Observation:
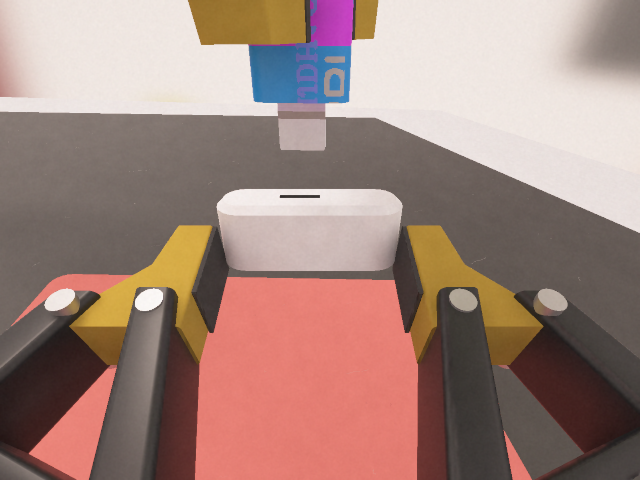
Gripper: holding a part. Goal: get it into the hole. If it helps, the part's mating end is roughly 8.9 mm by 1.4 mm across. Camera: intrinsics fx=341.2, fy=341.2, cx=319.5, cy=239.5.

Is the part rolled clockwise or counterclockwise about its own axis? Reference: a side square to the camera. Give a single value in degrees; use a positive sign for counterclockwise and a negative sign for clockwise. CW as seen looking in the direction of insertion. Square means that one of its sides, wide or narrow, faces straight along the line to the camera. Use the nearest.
-6

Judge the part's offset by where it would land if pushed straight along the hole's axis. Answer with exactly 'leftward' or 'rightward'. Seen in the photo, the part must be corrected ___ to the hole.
leftward

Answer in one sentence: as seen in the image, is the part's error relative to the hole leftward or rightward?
Its error is rightward.

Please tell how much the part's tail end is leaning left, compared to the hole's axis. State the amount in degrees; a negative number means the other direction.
0

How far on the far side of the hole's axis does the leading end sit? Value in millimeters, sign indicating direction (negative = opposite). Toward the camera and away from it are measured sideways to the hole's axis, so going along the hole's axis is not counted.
-3.2

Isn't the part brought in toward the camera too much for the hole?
Yes

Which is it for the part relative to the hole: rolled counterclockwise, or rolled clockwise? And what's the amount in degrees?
3° clockwise
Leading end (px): [302, 149]
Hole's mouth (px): [299, 196]
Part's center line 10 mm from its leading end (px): [301, 95]
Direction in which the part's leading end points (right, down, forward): [0.00, 0.85, 0.52]
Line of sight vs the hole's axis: 66°
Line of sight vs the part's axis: 74°
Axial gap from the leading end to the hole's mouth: 11.6 mm
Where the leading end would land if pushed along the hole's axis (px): [304, 202]
